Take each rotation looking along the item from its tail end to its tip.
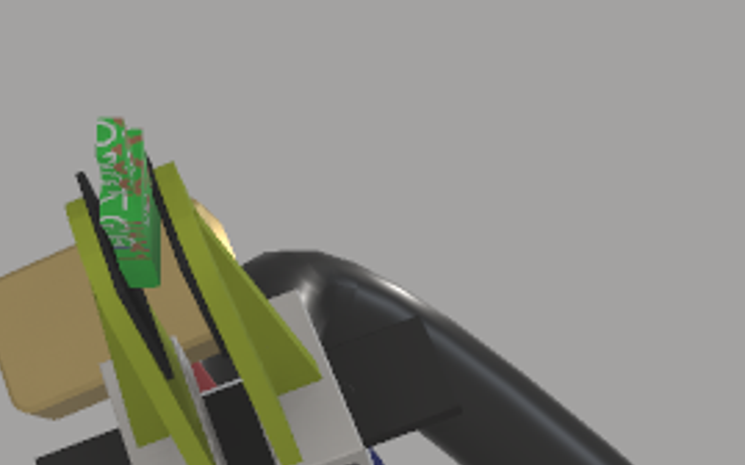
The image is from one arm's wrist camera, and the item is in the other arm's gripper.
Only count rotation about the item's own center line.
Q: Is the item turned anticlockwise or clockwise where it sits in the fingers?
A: Anticlockwise
